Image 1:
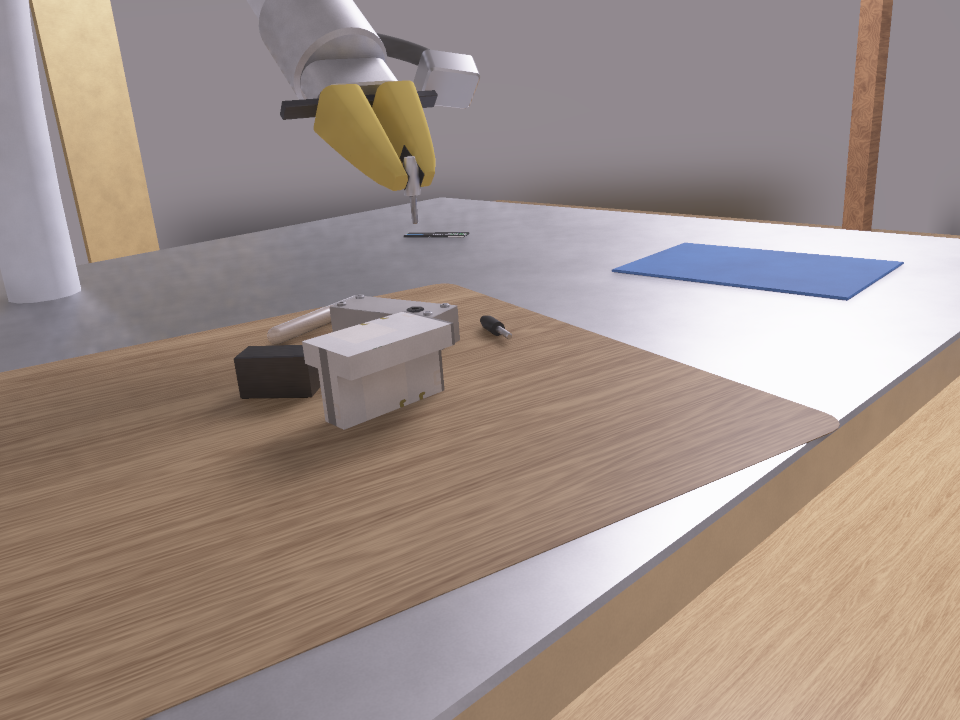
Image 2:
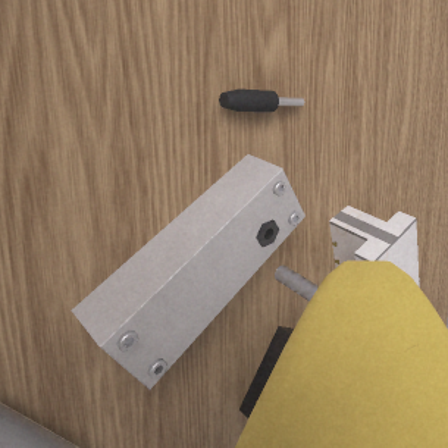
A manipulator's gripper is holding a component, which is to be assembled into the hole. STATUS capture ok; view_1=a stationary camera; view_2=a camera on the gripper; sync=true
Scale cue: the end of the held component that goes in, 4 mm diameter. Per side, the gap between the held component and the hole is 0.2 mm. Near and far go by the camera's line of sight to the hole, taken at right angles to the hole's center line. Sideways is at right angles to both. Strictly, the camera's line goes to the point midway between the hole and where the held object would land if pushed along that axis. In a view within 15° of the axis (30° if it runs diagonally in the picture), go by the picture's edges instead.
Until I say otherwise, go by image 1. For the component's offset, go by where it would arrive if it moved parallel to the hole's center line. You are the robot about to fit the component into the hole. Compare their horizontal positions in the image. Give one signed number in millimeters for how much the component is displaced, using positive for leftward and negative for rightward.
-5 mm
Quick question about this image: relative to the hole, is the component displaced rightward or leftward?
It's displaced rightward.
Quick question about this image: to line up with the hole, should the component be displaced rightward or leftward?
It should be displaced leftward.
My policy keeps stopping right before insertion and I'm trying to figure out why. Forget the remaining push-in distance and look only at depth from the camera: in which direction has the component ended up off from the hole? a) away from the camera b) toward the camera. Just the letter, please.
a
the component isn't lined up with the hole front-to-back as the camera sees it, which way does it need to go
forward, toward the camera
